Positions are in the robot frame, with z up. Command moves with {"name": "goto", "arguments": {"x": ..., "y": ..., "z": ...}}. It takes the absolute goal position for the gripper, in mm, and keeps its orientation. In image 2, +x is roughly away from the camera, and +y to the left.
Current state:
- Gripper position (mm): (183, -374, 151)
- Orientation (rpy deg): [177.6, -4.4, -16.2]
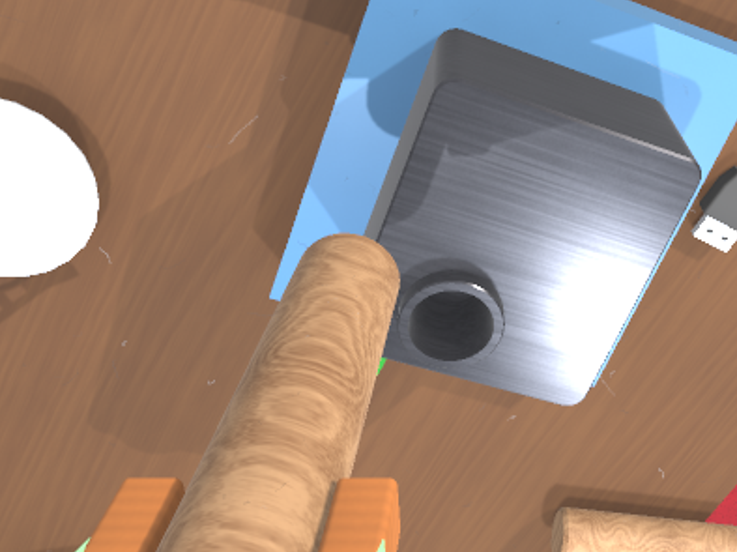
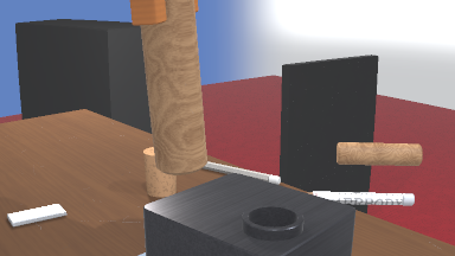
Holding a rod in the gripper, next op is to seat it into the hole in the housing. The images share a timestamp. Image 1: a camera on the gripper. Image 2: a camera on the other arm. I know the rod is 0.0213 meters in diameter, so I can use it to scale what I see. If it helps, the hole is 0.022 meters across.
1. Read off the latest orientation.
[177.6, -4.4, -16.2]
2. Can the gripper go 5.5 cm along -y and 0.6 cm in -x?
{"name": "goto", "arguments": {"x": 177, "y": -429, "z": 151}}
